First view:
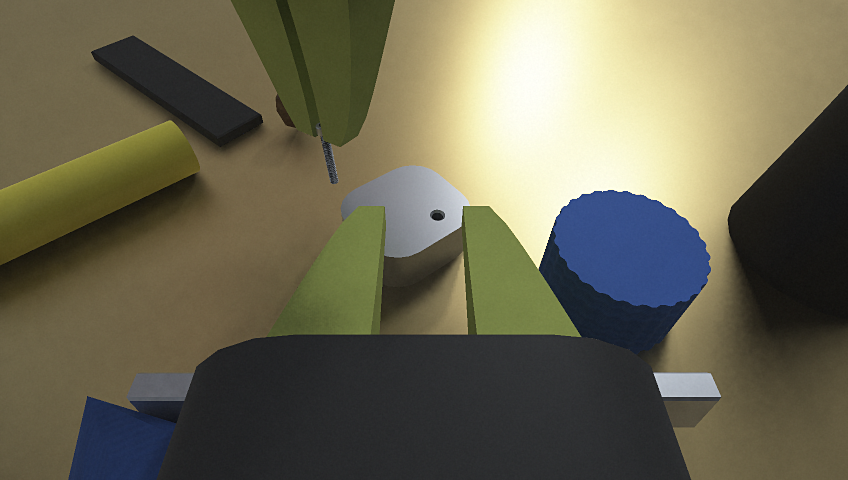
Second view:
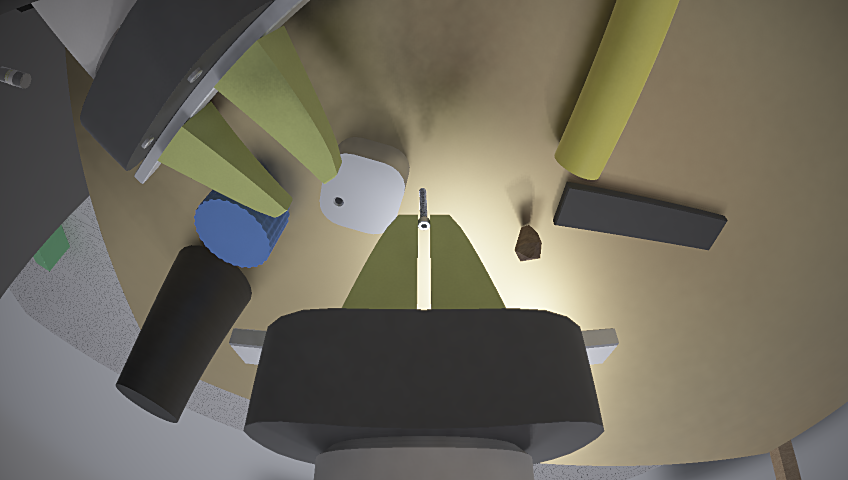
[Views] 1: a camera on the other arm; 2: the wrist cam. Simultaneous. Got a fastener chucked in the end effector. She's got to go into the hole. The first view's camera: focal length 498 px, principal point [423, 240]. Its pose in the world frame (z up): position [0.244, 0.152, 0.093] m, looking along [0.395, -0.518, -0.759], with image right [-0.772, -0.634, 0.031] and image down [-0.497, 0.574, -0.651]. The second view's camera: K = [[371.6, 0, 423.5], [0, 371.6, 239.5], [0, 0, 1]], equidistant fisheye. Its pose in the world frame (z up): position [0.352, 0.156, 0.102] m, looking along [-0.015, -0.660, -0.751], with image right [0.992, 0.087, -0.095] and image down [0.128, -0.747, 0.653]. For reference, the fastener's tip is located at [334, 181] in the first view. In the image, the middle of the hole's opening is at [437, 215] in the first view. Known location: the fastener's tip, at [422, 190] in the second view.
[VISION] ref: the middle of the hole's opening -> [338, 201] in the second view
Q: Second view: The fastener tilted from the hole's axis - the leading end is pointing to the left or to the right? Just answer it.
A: Left

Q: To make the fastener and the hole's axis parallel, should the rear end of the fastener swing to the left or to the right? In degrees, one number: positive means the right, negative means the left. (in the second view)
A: -7

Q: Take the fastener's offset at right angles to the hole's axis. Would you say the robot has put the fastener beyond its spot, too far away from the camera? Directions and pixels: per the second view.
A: No
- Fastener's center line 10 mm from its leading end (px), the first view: [329, 157]
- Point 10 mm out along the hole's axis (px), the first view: [439, 193]
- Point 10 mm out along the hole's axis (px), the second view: [331, 215]
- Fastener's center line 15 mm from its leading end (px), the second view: [423, 213]
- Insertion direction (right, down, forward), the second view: [0.10, -0.65, 0.75]
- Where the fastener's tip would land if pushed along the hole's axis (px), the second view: [422, 190]
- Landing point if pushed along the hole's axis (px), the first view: [334, 182]
